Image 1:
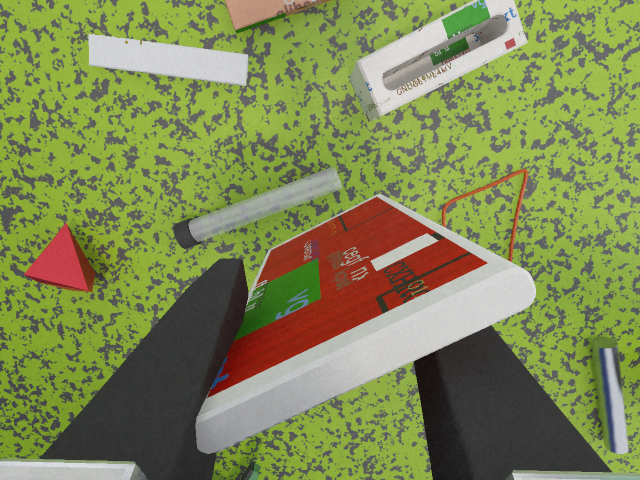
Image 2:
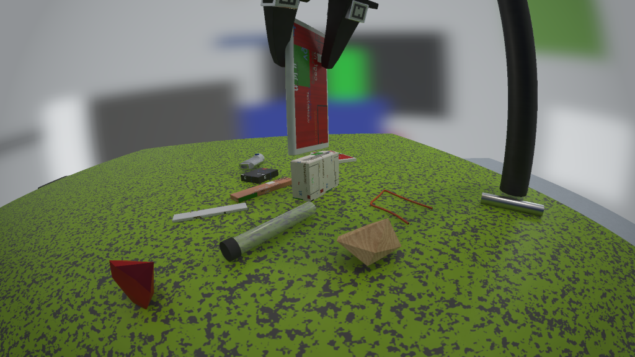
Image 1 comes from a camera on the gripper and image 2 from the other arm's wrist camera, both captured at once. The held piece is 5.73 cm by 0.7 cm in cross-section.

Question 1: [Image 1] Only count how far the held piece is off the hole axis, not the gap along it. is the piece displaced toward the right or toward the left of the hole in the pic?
toward the left
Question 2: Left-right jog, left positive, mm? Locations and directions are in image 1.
-52.8 mm
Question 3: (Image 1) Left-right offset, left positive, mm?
52.8 mm
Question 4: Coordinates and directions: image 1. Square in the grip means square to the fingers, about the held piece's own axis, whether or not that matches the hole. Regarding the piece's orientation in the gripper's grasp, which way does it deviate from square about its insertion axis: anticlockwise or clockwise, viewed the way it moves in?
Anticlockwise
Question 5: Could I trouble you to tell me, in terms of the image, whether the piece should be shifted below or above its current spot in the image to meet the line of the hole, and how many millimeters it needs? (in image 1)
Above, 75.8 mm
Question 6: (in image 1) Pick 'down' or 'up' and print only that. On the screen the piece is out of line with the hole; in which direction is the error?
down
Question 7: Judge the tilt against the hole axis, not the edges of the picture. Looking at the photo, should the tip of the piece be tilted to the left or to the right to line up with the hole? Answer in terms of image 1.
To the right.
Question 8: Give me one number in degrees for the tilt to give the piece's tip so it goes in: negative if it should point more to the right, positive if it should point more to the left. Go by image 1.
-2°
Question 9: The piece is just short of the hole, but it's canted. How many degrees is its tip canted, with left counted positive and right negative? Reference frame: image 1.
+2°
